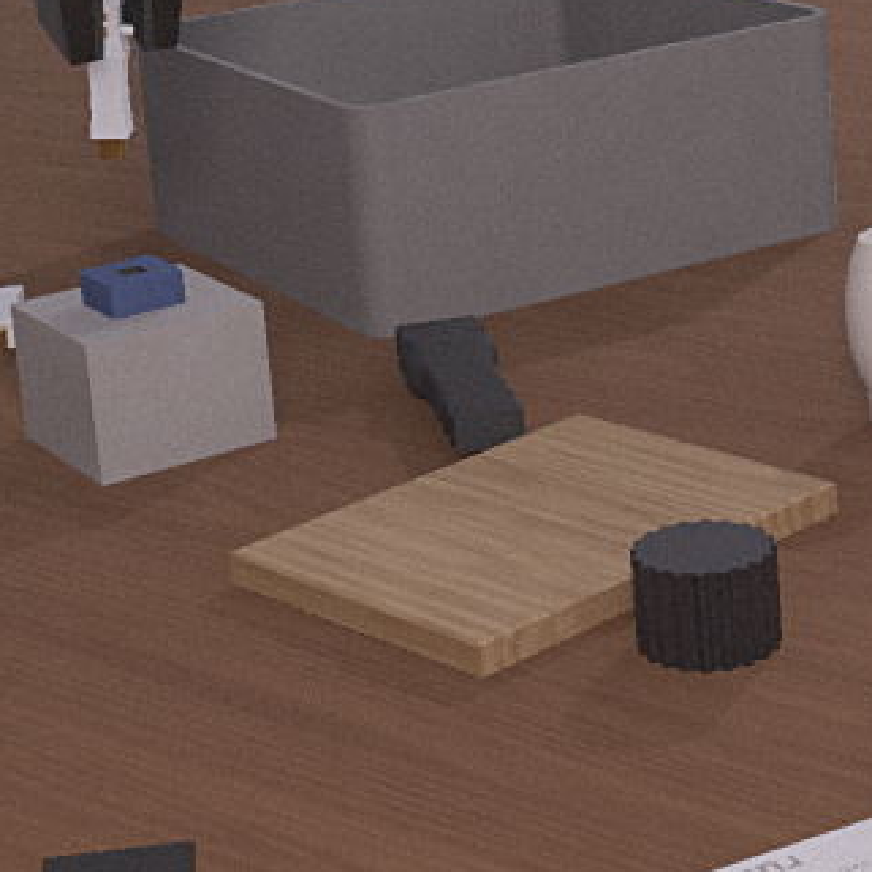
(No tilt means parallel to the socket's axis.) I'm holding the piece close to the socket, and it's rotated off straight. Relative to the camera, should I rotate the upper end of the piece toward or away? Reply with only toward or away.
away

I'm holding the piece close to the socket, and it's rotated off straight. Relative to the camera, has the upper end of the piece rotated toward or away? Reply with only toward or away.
toward

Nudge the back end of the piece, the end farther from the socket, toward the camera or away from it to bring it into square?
Away from it

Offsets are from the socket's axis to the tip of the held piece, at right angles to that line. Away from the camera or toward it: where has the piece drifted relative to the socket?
Away from it

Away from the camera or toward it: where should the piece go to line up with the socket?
Toward it

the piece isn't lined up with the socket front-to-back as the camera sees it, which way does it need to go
forward, toward the camera

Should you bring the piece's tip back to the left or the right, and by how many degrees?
The right, 3°

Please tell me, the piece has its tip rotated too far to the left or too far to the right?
Too far to the left.
